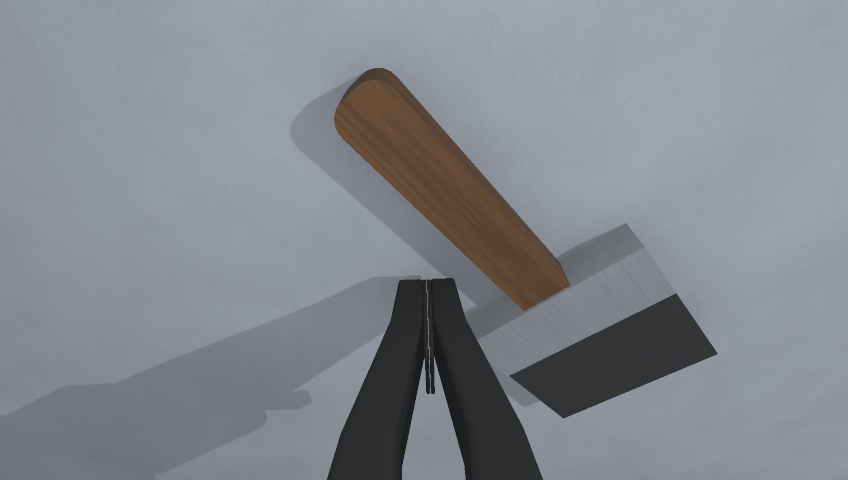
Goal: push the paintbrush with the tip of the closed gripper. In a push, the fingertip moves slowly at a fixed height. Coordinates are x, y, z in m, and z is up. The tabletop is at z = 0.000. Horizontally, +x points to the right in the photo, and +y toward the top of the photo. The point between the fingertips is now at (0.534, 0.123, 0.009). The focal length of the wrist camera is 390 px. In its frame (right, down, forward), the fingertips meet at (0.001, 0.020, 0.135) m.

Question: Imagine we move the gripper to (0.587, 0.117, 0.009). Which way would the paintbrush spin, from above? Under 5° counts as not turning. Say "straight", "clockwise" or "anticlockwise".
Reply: straight

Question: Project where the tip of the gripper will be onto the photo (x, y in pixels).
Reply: (574, 308)

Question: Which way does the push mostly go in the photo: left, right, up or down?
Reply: right

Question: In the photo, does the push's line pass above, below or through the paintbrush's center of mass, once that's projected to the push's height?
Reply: Through it

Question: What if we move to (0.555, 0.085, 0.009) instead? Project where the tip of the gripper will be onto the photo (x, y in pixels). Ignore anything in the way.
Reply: (477, 365)

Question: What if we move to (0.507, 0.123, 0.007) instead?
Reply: (349, 296)

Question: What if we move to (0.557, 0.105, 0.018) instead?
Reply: (491, 352)

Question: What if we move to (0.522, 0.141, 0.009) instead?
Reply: (389, 257)
